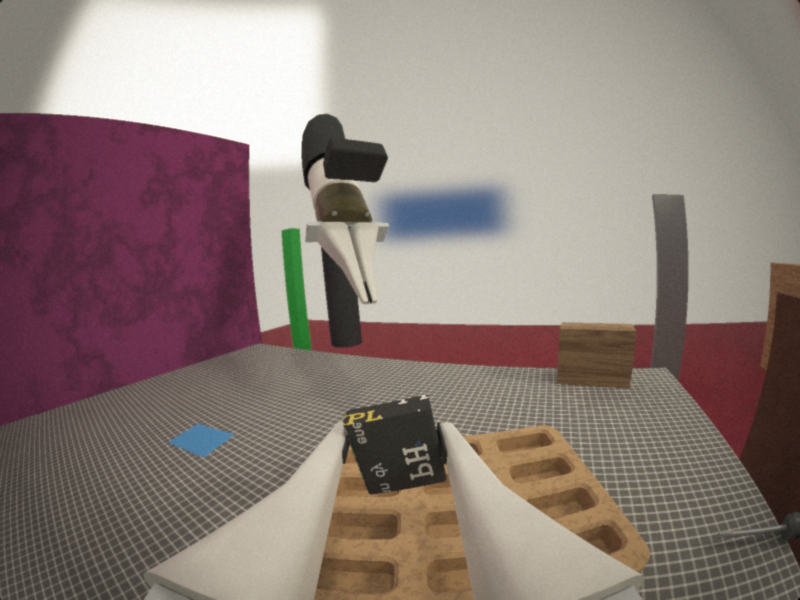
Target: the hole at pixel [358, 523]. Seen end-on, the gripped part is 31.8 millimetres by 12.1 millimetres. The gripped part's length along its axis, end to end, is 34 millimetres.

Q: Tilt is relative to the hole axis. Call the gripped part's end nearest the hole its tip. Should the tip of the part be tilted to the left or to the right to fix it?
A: The tip should be tilted to the left.
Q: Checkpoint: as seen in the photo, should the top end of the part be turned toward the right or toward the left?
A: right
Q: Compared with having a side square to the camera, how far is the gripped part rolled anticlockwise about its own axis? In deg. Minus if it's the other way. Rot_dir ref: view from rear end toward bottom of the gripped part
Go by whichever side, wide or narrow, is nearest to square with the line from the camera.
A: -9
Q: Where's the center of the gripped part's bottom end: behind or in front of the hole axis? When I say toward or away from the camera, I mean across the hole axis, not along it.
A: in front
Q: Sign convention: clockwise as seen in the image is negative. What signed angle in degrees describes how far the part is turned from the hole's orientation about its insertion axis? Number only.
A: 3
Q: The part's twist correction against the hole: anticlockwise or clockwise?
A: The twist correction is clockwise.
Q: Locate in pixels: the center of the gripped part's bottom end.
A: [406, 479]
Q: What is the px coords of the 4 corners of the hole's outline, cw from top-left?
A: [326, 509], [397, 511], [396, 537], [318, 533]
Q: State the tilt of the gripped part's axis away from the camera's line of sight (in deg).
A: 50
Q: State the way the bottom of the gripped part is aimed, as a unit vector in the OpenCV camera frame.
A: [0.23, 0.97, 0.12]
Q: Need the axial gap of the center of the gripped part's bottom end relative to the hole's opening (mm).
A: 39
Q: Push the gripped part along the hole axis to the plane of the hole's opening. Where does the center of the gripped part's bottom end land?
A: [411, 536]
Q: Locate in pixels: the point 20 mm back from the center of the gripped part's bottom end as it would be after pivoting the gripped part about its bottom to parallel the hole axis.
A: [403, 440]
